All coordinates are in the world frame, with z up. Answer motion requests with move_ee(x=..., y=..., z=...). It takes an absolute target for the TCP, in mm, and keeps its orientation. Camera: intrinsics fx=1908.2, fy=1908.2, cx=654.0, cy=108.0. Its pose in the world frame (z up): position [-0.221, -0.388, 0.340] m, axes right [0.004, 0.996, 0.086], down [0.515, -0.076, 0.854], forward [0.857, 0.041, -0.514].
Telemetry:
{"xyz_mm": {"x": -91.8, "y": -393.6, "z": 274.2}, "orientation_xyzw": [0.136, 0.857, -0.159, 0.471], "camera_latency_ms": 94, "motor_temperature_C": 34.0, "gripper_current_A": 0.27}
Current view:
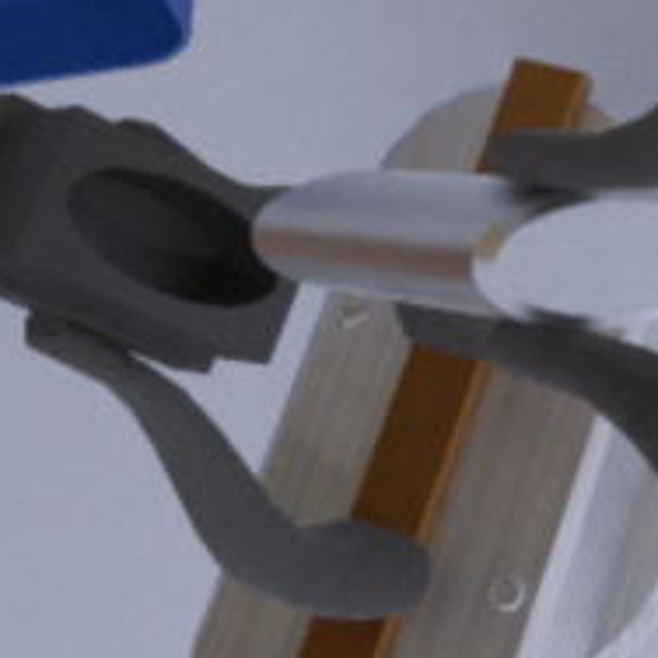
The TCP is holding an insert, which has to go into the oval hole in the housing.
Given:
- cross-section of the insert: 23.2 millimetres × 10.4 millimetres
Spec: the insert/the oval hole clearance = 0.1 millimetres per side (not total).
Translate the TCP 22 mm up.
move_ee(x=-91.8, y=-393.6, z=296.2)

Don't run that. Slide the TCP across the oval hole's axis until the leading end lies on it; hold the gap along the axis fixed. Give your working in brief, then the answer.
Now at {"x": -91.8, "y": -393.6, "z": 274.2}
Move by {"x": -1.9, "y": -3.6, "z": 1.9}
x: -91.8 - 1.9 = -93.7
y: -393.6 - 3.6 = -397.2
z: 274.2 + 1.9 = 276.1
Answer: move_ee(x=-93.7, y=-397.2, z=276.1)
